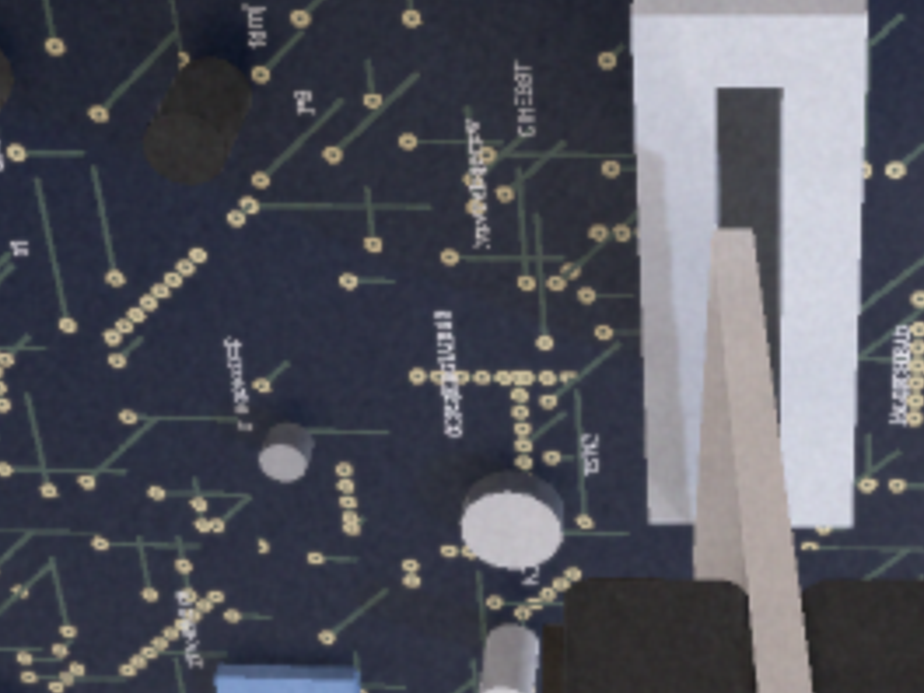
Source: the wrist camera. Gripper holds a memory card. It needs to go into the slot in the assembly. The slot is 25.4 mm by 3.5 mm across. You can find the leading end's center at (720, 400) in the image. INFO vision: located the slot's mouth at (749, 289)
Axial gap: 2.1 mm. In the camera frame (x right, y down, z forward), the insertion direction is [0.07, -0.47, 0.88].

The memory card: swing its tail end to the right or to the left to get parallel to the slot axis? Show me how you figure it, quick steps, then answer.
Leading end at (720, 400)
10 mm back along its center line: (734, 540)
If it were straight, that would be at (718, 531)
The difference has a component of 15.6 px to the right
At about 20.01 px/mm, that's 15.6 / 20.01 = 0.8 mm
Its tail end leans asin(0.8 / 10) = 5° that way, so its leading end points to the left
Answer: Left
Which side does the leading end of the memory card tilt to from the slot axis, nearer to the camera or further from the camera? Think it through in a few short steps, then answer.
If it were straight, the memory card would be seen about 40° from end-on
It's seen about 44° from end-on
Its tail end leans 44 - 40 = 4° further from the camera, so its leading end points nearer to the camera
Answer: Nearer
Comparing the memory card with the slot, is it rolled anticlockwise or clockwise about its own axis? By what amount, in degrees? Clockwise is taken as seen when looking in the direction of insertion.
Clockwise, 3 deg
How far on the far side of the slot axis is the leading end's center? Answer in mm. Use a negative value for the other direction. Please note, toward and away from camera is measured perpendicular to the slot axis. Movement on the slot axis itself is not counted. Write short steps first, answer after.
Leading end at (720, 400), slot at (749, 289)
Gap along the axis ≈ 2.1 mm
Pushed straight in, it lands at (721, 376)
Its miss has a component of 87.2 px further from the camera
Scale that way ≈ 14.63 px/mm
Offset = 87.2 / 14.63 = 6.0 mm
Answer: 6.0
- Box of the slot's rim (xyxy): [715, 87, 783, 470]
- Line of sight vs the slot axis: 36 deg
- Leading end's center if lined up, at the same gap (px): (749, 313)
